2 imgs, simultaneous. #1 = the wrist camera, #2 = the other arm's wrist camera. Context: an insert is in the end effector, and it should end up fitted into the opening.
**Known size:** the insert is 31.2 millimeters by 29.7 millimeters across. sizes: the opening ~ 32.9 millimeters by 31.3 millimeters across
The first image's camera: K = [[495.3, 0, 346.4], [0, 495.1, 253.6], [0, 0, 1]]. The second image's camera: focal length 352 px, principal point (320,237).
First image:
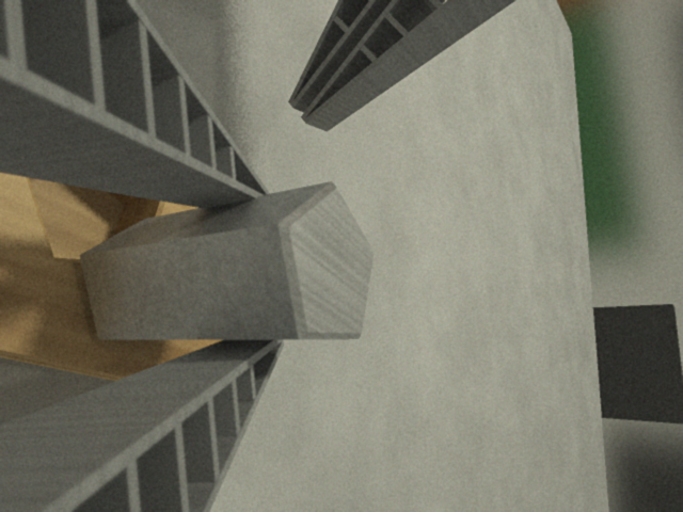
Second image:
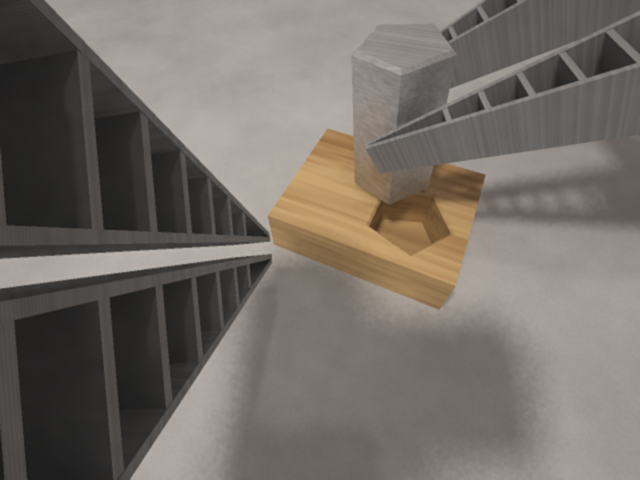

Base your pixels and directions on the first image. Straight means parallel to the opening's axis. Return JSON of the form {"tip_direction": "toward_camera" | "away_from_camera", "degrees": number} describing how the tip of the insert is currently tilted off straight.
{"tip_direction": "toward_camera", "degrees": 5}

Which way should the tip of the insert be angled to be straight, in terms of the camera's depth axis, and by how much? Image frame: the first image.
Away from the camera, 5°

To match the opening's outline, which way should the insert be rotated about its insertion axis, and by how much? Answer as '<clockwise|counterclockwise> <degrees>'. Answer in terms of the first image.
counterclockwise 3

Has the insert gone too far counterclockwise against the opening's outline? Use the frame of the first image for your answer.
No

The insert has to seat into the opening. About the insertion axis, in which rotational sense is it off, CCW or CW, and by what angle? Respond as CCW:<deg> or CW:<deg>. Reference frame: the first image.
CW:3

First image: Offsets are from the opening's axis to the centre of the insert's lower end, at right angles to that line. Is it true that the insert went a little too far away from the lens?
Yes

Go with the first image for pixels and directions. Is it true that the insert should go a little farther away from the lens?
No

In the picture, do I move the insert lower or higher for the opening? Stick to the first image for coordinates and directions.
Move it higher in the picture.

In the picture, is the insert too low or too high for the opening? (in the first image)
It's too low in the picture.

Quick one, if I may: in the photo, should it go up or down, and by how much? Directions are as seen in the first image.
Up, 21 mm

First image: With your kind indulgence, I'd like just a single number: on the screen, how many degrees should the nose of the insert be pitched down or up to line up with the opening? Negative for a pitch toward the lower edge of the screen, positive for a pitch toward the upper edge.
-2°
